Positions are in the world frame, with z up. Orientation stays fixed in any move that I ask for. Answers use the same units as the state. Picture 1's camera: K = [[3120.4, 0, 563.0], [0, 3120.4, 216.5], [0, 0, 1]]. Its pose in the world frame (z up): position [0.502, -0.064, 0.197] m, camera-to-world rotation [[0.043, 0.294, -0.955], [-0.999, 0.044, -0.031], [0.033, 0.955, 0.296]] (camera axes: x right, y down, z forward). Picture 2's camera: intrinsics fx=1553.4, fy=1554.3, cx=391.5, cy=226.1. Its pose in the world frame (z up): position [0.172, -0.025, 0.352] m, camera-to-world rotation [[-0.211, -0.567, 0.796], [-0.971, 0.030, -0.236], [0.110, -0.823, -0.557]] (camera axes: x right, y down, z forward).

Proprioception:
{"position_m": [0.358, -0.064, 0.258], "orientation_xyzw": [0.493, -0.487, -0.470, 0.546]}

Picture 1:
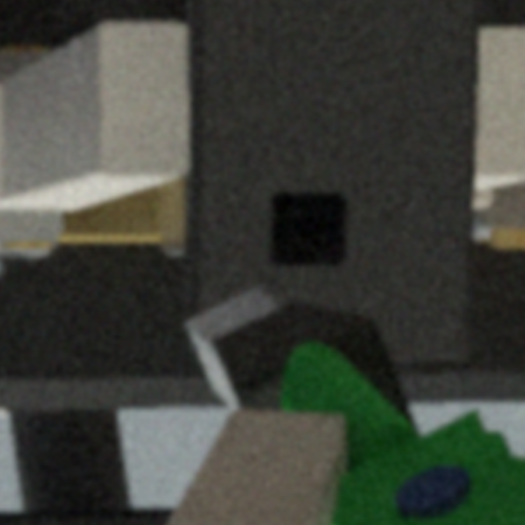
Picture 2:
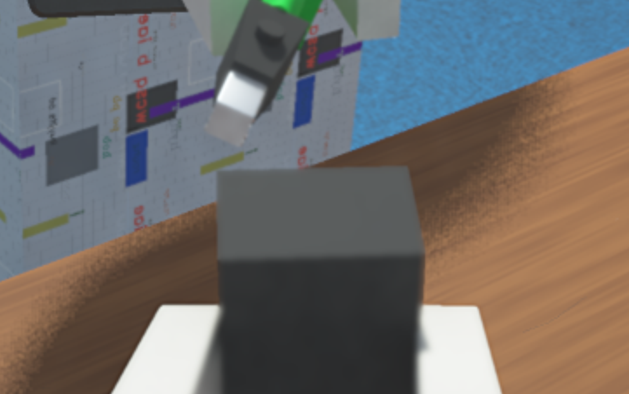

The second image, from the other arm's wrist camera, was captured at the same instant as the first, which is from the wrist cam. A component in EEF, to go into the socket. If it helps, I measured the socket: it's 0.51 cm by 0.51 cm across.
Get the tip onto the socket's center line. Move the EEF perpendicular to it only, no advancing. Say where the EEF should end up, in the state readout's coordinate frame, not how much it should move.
[0.357, -0.070, 0.260]
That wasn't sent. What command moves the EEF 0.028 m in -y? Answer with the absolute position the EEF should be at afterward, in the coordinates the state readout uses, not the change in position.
[0.358, -0.092, 0.258]
